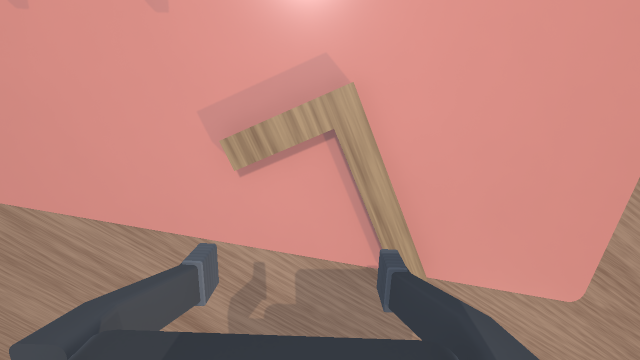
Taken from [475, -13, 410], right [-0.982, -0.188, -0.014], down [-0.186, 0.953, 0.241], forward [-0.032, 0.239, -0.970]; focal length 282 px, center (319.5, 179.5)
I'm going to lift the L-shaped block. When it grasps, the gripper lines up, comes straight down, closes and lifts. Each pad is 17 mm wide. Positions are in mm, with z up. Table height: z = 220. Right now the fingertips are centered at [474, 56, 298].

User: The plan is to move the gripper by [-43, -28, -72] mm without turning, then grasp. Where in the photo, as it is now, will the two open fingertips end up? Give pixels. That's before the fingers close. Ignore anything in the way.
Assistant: [325, 182] and [430, 185]

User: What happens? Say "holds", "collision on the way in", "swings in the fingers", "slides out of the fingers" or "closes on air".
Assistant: holds
